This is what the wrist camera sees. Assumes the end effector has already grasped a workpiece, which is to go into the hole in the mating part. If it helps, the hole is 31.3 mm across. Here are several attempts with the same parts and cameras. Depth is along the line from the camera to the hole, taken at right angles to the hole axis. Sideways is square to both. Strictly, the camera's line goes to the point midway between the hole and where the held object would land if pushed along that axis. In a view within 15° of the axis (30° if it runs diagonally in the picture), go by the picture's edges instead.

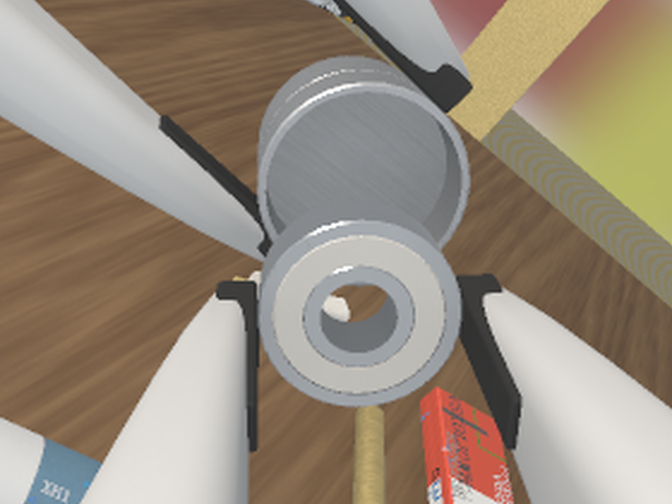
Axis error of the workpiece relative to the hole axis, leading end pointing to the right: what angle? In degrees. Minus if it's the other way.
0

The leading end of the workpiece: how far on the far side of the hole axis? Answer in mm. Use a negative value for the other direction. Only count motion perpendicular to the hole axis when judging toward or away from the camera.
+14

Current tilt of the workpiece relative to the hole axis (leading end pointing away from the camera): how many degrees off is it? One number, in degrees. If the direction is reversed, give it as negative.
+2

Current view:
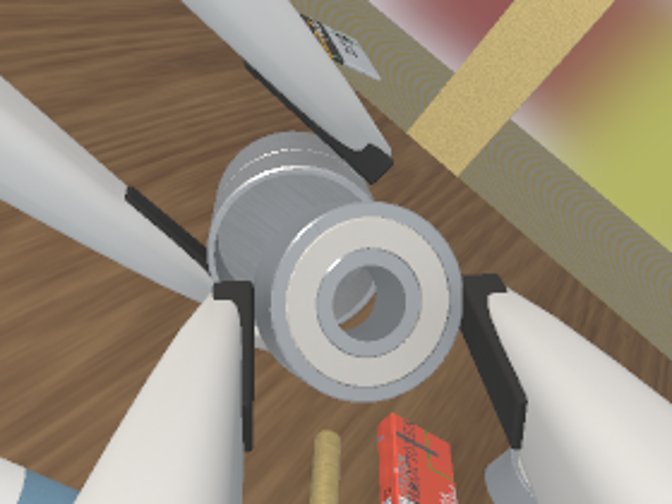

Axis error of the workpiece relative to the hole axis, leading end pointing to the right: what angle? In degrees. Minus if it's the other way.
-16

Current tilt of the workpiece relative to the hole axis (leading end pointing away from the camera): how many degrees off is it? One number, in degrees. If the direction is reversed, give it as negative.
+14

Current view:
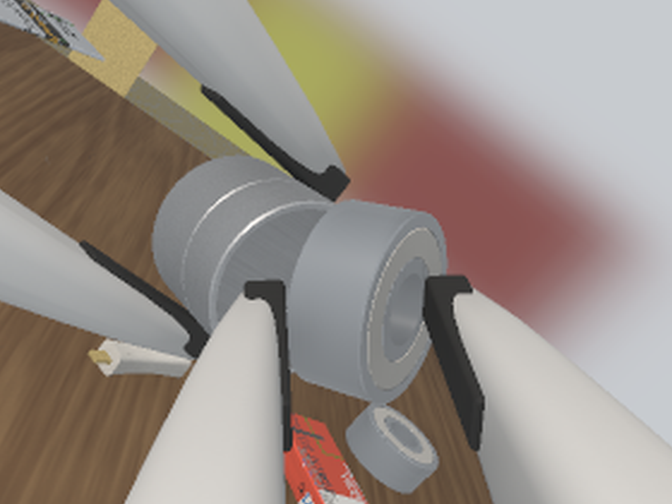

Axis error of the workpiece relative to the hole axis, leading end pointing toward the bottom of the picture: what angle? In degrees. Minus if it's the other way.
+22

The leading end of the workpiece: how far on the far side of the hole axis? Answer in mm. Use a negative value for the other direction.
-5

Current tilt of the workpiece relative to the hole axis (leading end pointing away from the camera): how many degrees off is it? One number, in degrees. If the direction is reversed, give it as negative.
-23

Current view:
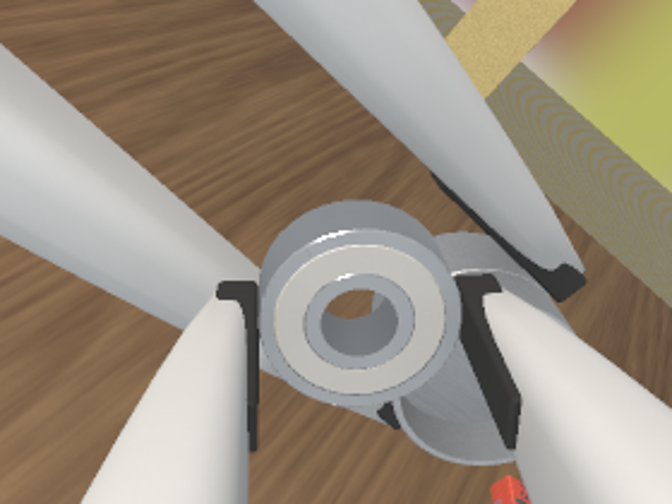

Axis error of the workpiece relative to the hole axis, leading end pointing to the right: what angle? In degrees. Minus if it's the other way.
0

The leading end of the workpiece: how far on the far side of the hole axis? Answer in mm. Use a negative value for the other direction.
-29

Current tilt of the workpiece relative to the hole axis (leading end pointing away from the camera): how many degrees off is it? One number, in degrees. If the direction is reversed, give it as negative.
0
